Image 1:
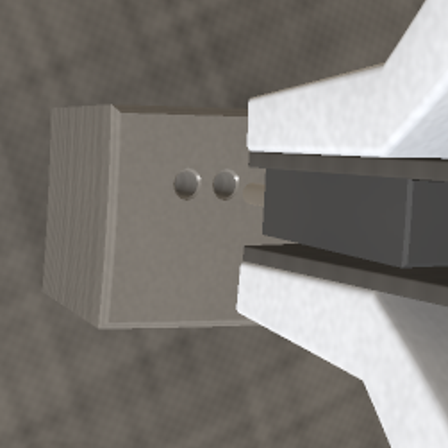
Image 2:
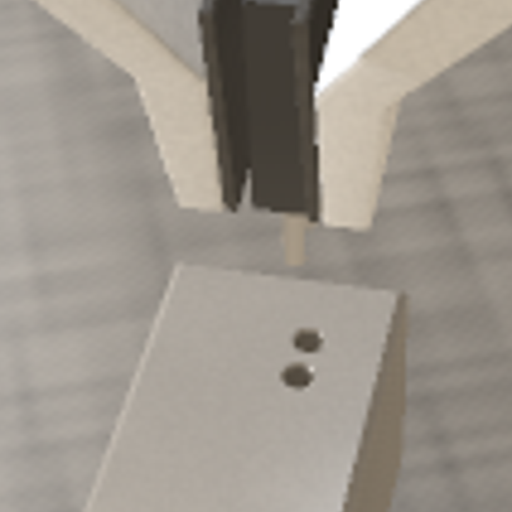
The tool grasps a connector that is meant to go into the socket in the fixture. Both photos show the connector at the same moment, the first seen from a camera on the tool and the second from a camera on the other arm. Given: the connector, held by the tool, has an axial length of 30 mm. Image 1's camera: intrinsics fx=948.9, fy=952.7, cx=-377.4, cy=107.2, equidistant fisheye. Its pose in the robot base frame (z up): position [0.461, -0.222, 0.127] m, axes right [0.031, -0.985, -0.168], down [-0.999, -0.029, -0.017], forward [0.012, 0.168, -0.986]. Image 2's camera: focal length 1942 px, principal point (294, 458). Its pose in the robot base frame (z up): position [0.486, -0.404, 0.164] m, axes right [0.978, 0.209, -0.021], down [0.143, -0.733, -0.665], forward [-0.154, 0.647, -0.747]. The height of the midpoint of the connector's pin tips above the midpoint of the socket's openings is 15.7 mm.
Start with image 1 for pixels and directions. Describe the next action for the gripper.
It's lined up and straight, so push it straight in.
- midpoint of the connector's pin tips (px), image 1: (272, 193)
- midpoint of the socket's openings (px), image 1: (206, 184)
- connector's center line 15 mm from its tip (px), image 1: (354, 205)
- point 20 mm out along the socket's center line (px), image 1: (293, 196)
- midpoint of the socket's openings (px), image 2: (303, 357)
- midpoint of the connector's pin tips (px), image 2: (300, 241)
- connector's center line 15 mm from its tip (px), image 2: (297, 113)
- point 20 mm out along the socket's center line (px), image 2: (299, 205)
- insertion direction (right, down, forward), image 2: [0.02, 0.66, 0.75]
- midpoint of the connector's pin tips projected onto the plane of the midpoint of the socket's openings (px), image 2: (303, 358)
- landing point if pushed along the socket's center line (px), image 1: (207, 184)
